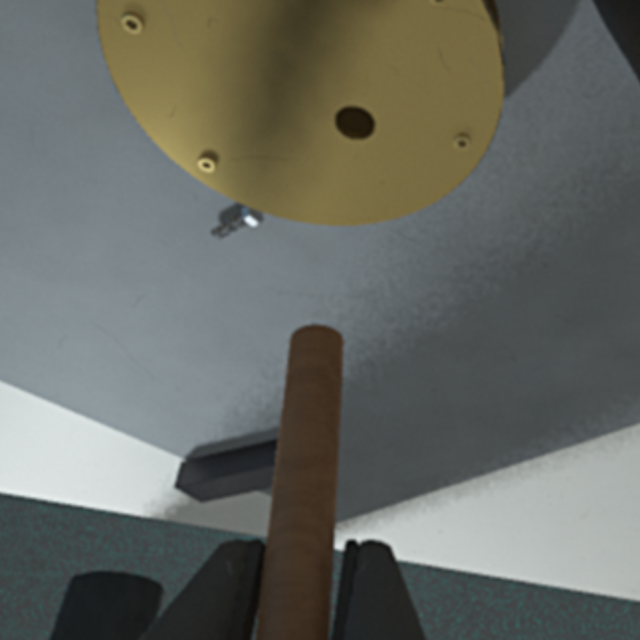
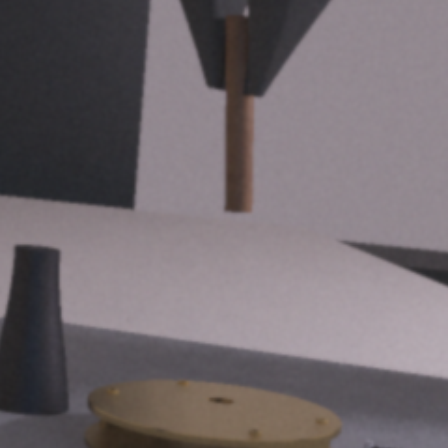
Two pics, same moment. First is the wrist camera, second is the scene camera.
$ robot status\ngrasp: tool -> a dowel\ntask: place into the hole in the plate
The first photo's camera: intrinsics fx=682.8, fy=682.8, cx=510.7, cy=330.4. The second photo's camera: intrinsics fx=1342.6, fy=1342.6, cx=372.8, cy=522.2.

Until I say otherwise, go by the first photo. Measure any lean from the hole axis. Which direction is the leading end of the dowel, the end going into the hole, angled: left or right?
left
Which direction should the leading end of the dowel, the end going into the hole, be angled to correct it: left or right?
right
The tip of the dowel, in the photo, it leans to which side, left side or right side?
left
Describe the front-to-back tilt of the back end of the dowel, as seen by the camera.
Leaning toward the camera
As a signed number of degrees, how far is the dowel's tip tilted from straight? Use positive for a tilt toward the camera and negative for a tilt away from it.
-4°
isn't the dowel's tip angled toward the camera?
no
